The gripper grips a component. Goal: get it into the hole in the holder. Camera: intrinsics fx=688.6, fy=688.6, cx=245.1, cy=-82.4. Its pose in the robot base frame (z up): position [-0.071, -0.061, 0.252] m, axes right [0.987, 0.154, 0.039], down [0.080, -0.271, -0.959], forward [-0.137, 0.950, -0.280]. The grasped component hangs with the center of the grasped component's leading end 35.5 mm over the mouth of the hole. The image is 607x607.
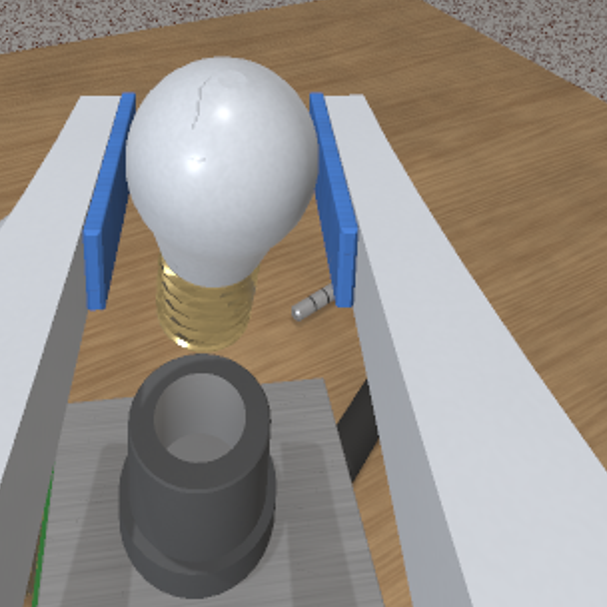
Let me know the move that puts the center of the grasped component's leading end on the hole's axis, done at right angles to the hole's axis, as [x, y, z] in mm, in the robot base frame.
[-1.7, 8.2, 0.0]
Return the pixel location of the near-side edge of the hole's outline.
(198, 462)
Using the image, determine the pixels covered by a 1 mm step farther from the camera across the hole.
4.9
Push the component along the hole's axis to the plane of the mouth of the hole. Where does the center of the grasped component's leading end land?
(199, 458)
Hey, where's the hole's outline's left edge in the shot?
(154, 415)
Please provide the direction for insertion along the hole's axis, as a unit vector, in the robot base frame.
[0.00, 0.00, -1.00]
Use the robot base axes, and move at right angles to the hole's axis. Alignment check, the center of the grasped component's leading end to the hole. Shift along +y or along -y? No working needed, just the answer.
+y
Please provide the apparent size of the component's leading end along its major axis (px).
89
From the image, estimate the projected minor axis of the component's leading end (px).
84
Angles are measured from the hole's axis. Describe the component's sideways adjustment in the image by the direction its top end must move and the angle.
Left, 4°
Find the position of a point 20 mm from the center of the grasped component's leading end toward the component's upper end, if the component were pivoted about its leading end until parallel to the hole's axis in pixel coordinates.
(206, 210)
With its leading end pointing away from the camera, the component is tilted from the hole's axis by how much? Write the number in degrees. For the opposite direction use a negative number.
10
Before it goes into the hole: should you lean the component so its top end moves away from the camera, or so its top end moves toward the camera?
away
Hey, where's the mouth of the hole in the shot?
(200, 415)
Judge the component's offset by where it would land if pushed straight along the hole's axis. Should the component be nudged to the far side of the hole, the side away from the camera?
Yes
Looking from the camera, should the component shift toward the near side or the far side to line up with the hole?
Far side
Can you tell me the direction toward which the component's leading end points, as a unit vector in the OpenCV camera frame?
[-0.11, 0.89, 0.44]
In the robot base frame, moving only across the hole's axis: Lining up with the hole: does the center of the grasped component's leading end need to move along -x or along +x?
-x
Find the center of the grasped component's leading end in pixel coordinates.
(203, 307)
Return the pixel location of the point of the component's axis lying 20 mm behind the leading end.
(213, 226)
